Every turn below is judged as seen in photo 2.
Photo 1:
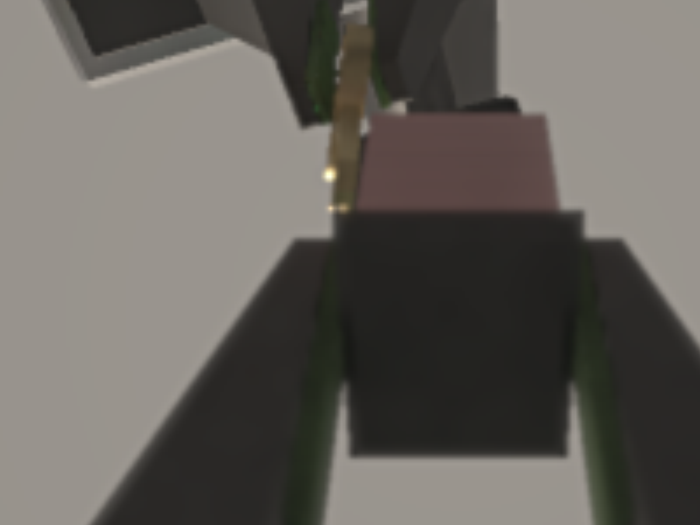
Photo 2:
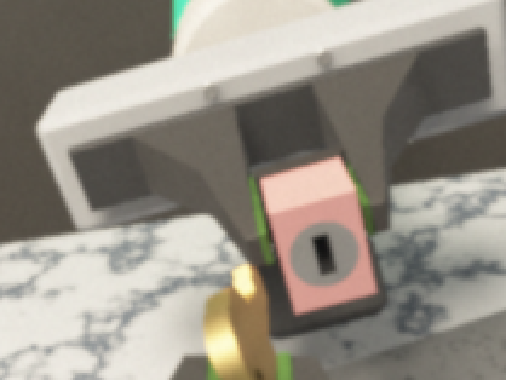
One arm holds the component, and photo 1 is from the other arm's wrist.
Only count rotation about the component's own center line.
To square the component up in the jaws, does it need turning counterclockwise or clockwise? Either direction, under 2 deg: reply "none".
Clockwise
